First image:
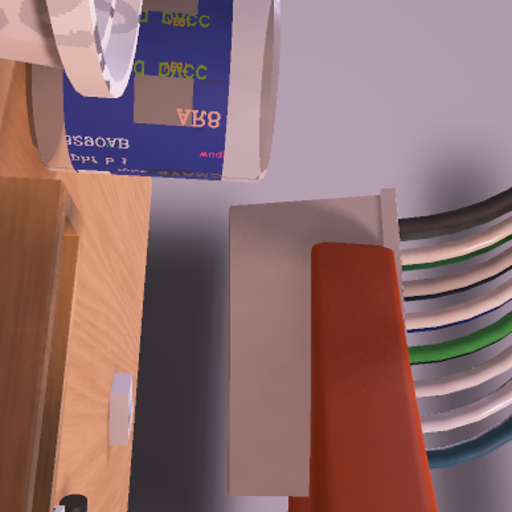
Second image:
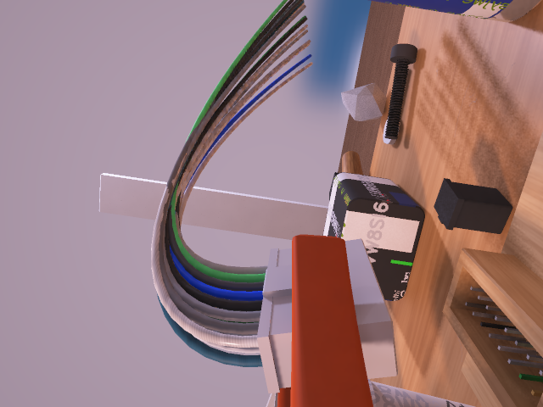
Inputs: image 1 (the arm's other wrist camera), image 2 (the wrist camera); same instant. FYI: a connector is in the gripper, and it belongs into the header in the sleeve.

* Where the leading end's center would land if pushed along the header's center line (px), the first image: (63, 340)
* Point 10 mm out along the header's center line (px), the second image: (441, 324)
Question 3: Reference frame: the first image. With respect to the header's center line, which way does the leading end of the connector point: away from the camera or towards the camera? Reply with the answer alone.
Away
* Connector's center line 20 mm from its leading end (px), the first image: (386, 340)
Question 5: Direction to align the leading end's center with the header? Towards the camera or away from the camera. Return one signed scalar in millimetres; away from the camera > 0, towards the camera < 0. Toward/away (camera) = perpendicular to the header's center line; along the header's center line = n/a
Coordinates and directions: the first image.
-2.9
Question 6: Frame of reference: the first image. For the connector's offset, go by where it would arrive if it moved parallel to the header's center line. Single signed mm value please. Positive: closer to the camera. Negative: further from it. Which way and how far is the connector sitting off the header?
-2.9
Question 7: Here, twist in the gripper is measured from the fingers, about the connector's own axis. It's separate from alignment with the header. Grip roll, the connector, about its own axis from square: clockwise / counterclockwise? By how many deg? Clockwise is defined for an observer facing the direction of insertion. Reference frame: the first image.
Counterclockwise, 28°
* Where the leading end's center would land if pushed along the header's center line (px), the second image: (486, 311)
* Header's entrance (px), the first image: (57, 366)
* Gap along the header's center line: 23.1 mm
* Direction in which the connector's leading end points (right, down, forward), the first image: [-0.98, 0.07, 0.18]
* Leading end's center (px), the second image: (377, 295)
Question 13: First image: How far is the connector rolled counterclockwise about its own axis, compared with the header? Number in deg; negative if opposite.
1
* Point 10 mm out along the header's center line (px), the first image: (137, 368)
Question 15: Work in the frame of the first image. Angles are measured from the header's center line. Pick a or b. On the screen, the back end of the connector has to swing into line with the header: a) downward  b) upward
a
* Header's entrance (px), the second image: (490, 331)
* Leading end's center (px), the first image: (238, 346)
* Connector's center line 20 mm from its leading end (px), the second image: (282, 307)
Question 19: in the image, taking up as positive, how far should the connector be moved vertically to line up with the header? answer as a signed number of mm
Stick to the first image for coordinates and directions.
-3.3 mm
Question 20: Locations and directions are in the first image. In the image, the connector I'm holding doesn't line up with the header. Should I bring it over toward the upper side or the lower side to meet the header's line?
lower
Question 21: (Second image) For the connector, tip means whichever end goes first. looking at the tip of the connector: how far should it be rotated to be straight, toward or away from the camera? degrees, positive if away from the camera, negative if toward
+11°
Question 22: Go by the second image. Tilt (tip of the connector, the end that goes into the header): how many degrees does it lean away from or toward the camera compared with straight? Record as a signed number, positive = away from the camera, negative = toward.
-11°
